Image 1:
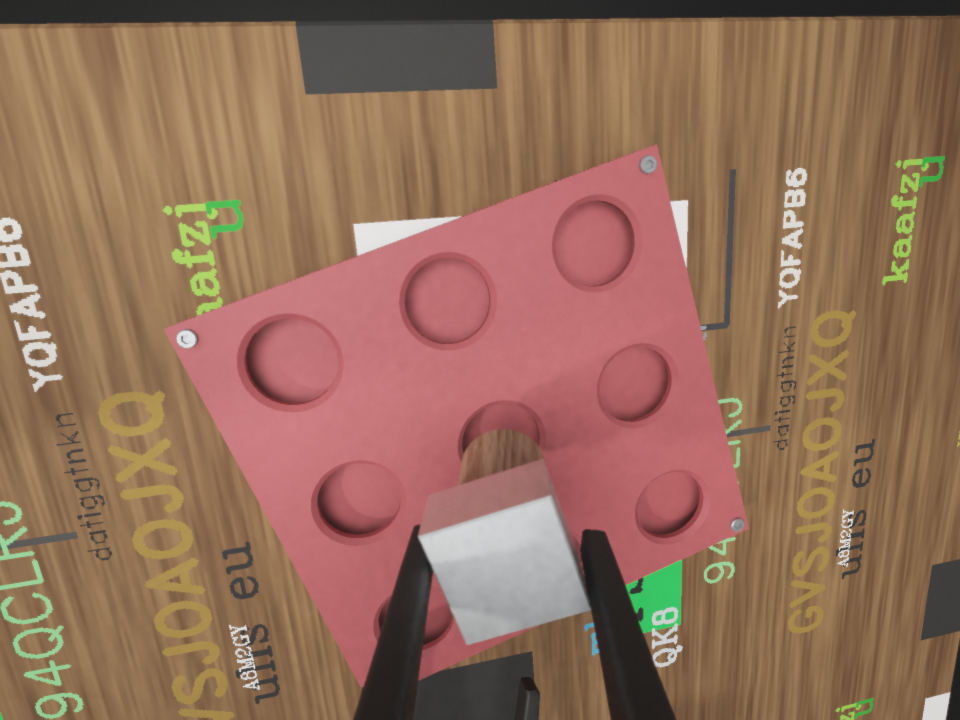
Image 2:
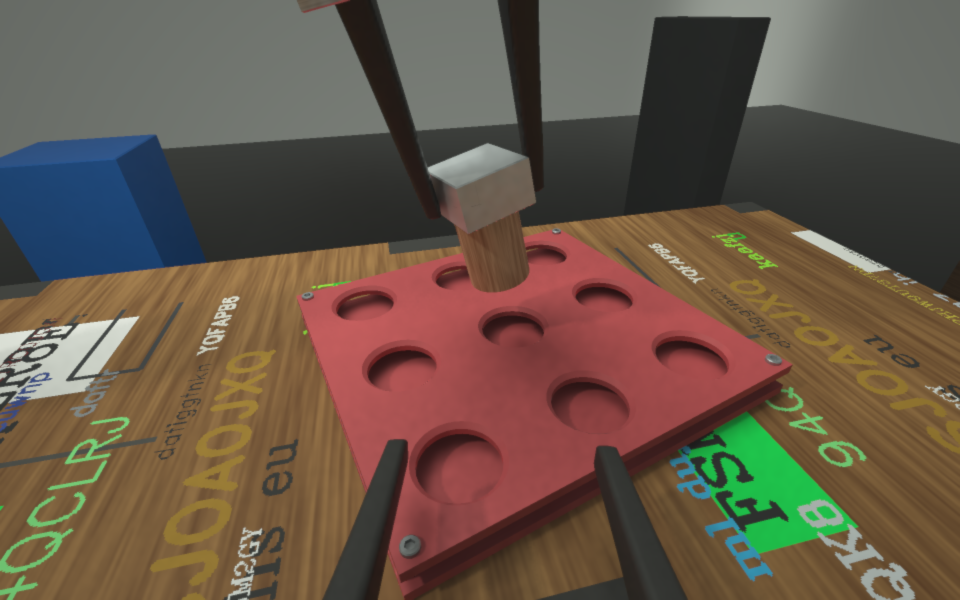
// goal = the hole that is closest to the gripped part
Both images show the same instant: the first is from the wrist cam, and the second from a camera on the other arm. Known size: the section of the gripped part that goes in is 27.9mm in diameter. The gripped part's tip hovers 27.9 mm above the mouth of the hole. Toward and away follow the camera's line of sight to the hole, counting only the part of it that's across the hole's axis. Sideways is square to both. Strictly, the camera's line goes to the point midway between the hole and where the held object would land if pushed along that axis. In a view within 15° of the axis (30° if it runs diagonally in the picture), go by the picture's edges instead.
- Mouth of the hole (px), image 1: [502, 443]
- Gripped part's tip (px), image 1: [503, 468]
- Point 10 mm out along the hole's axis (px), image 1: [508, 453]
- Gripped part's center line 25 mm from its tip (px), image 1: [504, 508]
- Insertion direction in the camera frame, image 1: [-0.19, -0.23, 0.96]
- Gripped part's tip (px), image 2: [500, 274]
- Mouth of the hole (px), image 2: [513, 325]
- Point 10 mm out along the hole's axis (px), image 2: [513, 308]
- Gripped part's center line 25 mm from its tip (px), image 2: [488, 227]
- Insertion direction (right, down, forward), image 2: [0.02, 0.84, 0.54]
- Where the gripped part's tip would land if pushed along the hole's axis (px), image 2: [499, 323]
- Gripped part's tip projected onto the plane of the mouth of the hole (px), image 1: [486, 437]

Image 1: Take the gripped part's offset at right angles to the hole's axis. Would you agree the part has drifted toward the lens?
Yes

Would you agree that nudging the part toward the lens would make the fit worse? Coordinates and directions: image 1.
Yes

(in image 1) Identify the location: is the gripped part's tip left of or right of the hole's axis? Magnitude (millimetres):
4 mm left

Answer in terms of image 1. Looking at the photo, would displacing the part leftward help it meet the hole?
No
